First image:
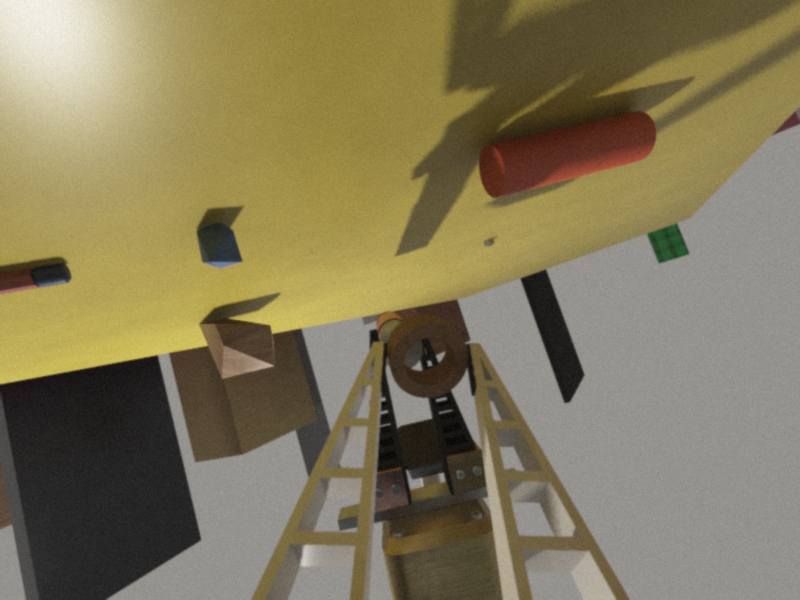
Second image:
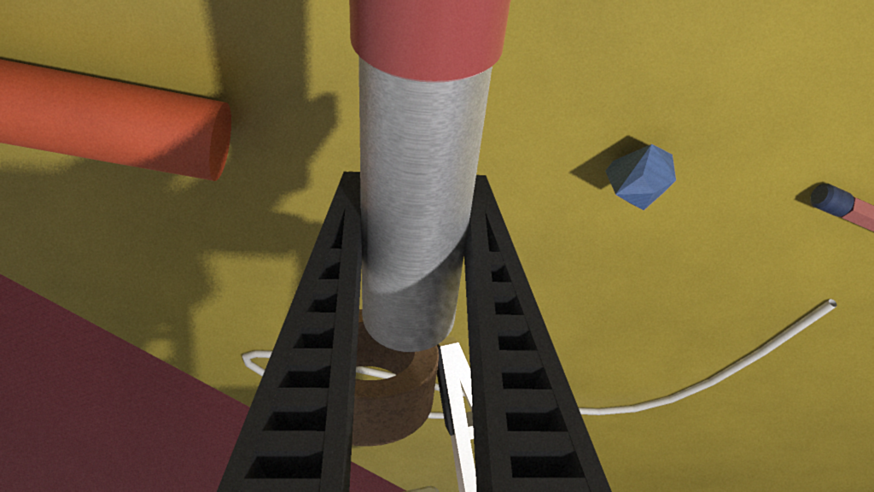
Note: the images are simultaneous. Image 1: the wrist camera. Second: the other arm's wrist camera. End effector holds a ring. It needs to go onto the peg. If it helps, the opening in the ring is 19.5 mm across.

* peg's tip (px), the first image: [401, 349]
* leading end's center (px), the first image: [422, 348]
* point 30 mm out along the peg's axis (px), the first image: [407, 361]
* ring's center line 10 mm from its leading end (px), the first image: [428, 358]
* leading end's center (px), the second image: [369, 349]
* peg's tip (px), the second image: [408, 313]
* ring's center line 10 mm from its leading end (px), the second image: [367, 384]
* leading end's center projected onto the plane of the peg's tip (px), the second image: [369, 310]
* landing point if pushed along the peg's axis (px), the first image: [418, 344]
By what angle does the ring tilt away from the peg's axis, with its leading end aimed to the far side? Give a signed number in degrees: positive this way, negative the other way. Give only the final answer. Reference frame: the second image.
15
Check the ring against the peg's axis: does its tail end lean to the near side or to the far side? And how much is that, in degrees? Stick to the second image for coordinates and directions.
near side, 15°
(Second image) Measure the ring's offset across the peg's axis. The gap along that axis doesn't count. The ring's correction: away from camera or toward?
Toward the camera.
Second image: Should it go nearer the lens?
Yes
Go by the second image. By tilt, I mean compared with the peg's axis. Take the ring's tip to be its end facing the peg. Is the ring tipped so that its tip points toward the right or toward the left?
Its tip points toward the right.
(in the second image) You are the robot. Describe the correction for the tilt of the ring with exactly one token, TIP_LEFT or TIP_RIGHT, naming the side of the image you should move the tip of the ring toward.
TIP_LEFT
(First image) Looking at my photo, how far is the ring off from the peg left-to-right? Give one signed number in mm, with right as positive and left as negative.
+7.6 mm
